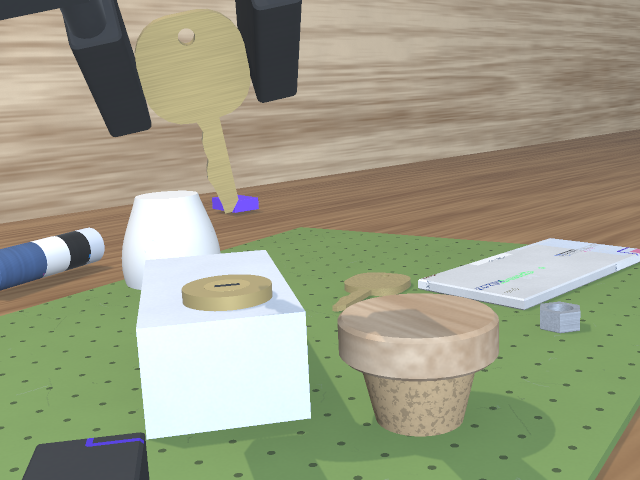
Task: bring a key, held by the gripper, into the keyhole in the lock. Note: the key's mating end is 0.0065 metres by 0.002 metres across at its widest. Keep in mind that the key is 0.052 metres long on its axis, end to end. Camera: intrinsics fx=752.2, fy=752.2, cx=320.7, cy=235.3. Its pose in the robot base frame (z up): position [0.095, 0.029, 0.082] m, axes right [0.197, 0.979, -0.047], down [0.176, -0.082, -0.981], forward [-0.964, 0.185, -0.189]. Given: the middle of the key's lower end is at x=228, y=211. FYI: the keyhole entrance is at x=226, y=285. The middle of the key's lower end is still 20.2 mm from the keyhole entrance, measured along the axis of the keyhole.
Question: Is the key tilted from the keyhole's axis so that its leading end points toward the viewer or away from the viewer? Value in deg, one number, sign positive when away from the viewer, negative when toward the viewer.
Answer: 18
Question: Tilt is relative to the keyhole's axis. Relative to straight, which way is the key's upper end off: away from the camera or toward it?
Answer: Its upper end is off toward the camera.
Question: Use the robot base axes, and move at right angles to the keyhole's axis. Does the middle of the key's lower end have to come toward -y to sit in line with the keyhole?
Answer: yes
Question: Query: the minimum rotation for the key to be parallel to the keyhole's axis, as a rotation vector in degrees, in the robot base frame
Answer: [-10, -17, 0]
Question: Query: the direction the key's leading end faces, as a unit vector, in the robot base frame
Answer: [-0.29, 0.17, -0.94]
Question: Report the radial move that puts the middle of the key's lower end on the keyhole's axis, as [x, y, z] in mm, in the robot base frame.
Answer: [-0.4, -1.8, 0.0]
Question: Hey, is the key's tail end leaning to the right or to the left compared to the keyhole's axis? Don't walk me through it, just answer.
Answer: left
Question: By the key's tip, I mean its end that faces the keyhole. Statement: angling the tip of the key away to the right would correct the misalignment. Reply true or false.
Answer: false
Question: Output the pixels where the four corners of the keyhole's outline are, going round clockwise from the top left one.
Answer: x=213, y=285, x=239, y=282, x=240, y=285, x=214, y=287
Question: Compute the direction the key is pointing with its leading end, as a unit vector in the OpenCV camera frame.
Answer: [0.15, 0.86, 0.49]
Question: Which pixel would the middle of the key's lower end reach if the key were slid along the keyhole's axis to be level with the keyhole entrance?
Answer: x=233, y=284
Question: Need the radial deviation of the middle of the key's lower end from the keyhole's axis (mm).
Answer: 1.8 mm
